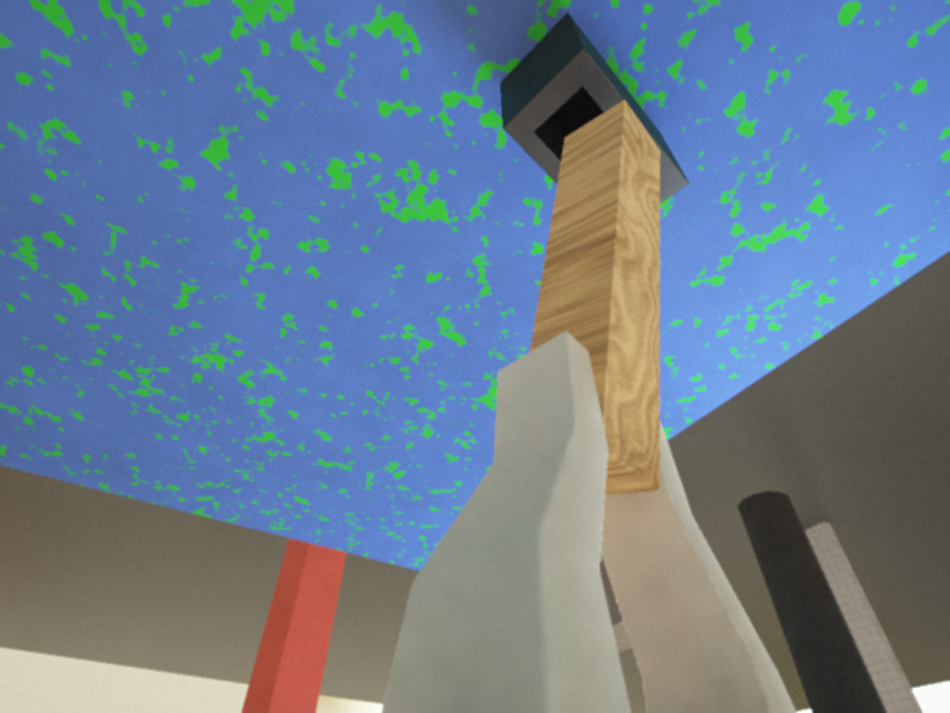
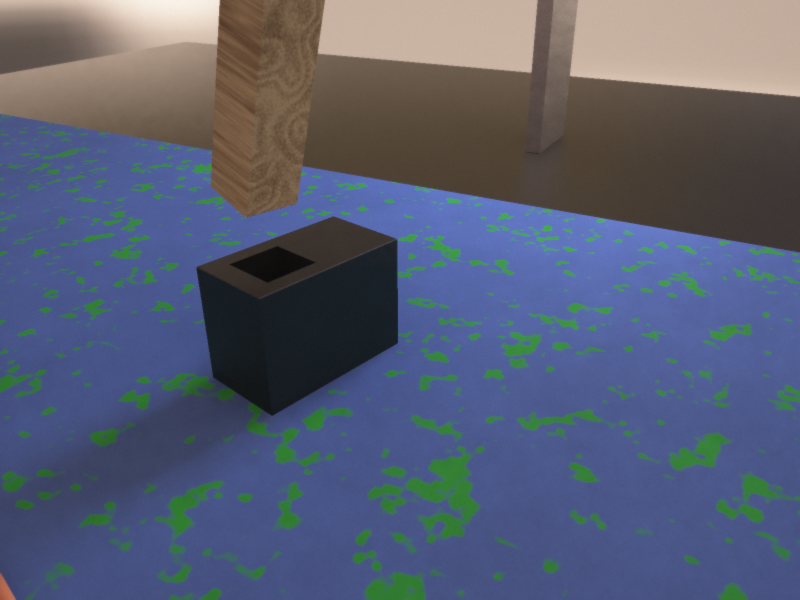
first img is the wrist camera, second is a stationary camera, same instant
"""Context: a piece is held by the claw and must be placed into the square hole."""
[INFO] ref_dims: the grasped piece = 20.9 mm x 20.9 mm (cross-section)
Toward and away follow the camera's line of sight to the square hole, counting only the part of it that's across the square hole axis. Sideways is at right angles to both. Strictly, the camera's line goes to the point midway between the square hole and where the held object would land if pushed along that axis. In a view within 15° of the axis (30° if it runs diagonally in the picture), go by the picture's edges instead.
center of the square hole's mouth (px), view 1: (576, 131)
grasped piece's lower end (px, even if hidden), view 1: (612, 143)
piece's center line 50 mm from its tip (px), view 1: (602, 260)
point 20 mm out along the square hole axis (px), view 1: (584, 157)
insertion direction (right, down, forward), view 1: [0.02, -0.71, 0.71]
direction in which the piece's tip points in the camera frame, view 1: [0.20, -0.82, 0.54]
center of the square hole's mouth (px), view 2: (272, 263)
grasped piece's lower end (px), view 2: (254, 196)
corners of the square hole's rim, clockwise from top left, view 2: (228, 264), (277, 246), (316, 262), (267, 282)
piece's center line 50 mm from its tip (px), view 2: (267, 52)
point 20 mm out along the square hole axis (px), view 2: (267, 209)
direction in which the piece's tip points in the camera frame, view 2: [-0.21, 0.77, 0.60]
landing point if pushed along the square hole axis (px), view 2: (260, 254)
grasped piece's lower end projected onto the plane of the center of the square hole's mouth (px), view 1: (601, 116)

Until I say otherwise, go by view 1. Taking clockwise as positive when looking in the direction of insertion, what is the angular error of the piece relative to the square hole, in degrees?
3°

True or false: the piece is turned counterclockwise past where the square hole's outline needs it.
False

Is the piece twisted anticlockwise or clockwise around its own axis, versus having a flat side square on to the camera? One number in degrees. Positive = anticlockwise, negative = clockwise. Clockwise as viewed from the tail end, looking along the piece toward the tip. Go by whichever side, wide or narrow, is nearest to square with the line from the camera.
35

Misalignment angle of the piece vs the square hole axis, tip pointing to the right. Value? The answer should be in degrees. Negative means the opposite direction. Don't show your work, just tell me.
14

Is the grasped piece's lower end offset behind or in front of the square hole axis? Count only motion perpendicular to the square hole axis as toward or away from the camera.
in front

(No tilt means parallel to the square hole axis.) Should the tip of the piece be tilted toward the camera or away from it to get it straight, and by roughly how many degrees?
Away from the camera, 6°

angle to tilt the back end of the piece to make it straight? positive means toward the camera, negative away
+6°

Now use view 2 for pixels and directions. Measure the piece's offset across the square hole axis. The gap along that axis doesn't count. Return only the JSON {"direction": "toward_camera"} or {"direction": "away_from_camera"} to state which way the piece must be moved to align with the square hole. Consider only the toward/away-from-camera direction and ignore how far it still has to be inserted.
{"direction": "toward_camera"}

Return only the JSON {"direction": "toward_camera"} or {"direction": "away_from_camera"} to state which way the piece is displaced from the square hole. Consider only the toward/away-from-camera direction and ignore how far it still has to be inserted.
{"direction": "away_from_camera"}
